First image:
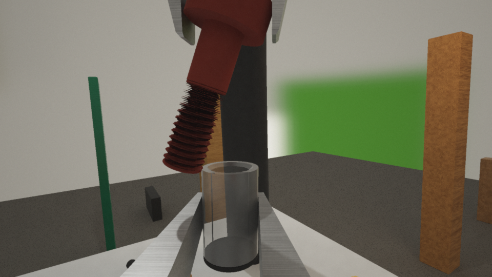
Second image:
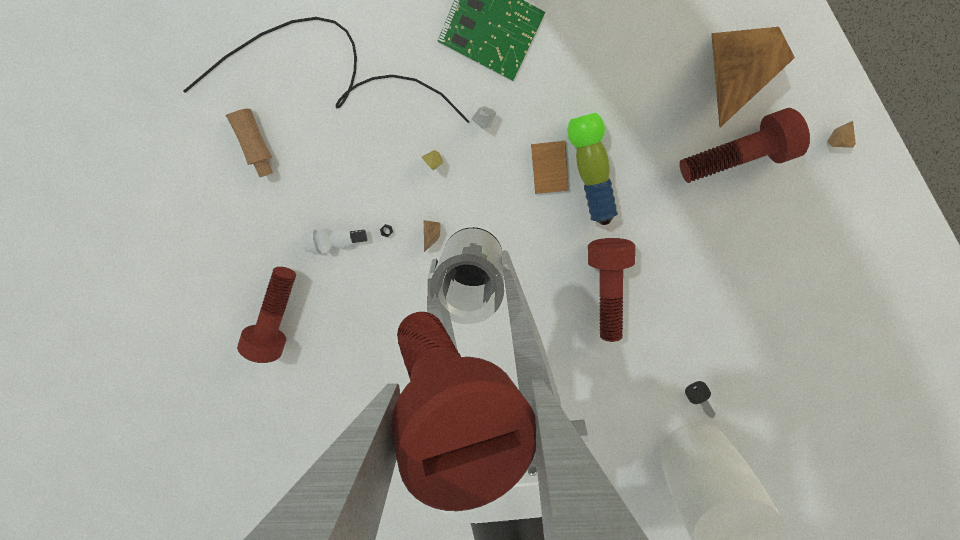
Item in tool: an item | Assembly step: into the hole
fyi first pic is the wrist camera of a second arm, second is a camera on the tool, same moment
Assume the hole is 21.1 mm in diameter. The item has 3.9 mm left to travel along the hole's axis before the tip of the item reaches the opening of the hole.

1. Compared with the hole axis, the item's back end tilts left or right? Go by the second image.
Right

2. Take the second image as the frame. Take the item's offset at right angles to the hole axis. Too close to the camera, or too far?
Too far.

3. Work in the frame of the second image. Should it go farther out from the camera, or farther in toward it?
Farther in toward the camera, 23 mm.

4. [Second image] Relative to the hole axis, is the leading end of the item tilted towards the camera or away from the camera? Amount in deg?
Away, 8°

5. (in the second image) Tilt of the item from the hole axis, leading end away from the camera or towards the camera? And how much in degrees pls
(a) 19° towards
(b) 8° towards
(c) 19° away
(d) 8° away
d

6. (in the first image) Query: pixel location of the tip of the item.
[182, 166]

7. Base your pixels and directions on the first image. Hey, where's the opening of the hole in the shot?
[230, 166]

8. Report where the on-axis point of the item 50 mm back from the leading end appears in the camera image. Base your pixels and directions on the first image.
[212, 66]

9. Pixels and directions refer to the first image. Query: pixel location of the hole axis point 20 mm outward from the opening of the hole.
[229, 130]

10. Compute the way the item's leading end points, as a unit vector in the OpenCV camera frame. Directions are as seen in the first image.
[-0.31, 0.94, 0.10]

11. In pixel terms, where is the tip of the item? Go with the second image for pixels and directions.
[419, 332]

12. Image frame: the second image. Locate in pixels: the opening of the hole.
[467, 289]

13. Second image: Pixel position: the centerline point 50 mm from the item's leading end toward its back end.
[444, 388]

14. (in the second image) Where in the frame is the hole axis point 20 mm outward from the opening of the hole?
[463, 307]

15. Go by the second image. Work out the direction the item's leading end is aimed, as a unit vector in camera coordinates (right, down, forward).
[-0.30, -0.23, 0.92]

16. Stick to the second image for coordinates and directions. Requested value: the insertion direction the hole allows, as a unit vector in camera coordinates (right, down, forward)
[0.01, -0.29, 0.96]

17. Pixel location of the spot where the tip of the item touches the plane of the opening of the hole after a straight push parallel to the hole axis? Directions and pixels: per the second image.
[421, 328]

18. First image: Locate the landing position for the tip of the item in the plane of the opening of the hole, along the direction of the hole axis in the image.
[182, 174]

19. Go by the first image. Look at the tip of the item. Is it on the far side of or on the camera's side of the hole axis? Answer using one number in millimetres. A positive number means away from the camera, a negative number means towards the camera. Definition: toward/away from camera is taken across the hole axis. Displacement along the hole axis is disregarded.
-11
